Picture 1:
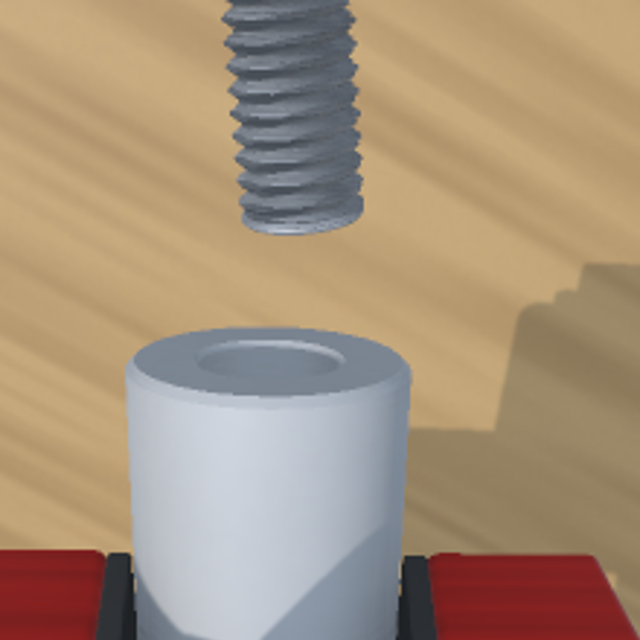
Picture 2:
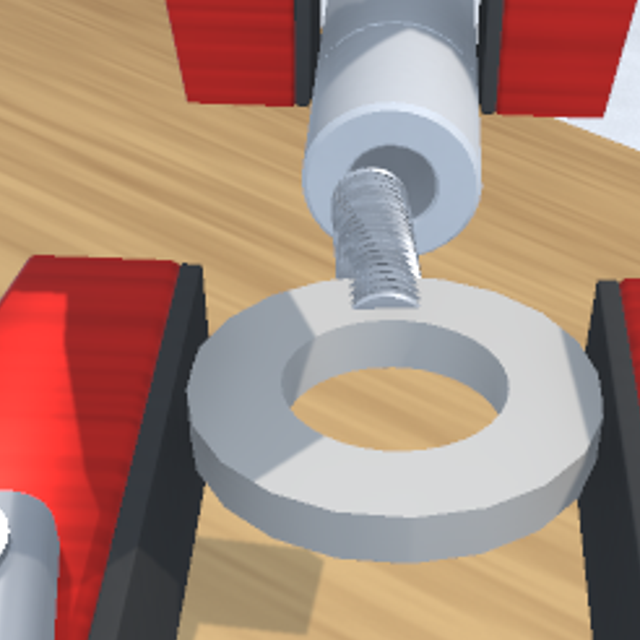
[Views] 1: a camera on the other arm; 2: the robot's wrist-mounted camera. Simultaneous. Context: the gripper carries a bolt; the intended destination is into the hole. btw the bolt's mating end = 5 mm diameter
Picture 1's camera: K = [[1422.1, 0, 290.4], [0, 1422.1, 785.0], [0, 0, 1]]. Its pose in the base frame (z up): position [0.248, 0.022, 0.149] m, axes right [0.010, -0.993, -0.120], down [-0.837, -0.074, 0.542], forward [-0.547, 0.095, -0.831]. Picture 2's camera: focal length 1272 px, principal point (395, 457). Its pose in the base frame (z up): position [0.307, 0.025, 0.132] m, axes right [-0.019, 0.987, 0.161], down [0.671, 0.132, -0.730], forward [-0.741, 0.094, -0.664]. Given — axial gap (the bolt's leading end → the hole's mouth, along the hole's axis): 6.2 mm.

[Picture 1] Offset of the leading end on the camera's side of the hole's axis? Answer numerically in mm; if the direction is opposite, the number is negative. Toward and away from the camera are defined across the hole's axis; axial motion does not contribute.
+2.8
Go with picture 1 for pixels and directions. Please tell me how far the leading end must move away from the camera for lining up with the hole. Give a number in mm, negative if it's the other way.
+2.8
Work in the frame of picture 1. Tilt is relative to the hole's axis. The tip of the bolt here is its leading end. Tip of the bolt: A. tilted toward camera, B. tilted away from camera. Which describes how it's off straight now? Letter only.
B
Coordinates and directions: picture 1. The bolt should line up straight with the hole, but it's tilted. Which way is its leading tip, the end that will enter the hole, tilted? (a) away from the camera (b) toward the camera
a
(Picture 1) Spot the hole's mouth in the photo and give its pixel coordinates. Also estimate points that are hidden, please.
(268, 358)
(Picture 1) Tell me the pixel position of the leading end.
(302, 217)
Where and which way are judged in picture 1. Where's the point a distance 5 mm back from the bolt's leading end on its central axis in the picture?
(292, 78)
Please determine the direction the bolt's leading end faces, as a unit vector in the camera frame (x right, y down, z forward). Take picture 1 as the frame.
[0.08, 0.80, 0.60]
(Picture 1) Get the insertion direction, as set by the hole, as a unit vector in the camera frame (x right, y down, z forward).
[-0.01, 0.86, 0.52]
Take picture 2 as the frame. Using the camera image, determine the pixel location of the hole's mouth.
(391, 187)
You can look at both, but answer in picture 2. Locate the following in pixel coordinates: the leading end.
(369, 201)
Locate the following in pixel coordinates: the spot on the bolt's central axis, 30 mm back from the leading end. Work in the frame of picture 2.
(407, 509)
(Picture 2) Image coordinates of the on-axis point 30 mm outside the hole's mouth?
(375, 503)
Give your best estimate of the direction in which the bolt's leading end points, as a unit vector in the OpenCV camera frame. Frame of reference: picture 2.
[-0.07, -0.62, 0.78]
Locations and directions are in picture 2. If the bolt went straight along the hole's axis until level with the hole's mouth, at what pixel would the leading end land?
(373, 149)
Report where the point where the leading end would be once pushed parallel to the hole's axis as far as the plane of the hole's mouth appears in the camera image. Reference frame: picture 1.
(299, 377)
